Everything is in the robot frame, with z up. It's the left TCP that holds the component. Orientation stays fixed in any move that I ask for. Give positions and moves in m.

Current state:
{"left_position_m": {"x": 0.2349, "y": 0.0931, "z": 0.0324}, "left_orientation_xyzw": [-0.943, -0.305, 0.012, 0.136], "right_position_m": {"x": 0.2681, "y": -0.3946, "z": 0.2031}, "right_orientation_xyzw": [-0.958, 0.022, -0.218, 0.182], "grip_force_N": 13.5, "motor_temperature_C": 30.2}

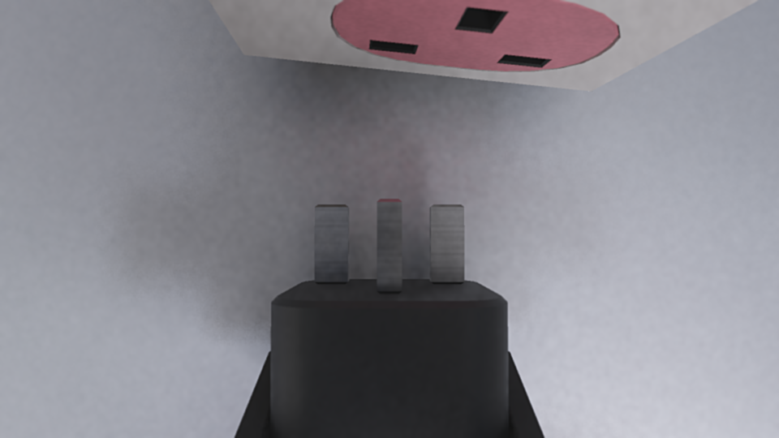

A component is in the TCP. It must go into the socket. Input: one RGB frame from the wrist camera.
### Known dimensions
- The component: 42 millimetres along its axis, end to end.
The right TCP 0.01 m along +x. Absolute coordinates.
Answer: {"x": 0.2781, "y": -0.3946, "z": 0.2031}
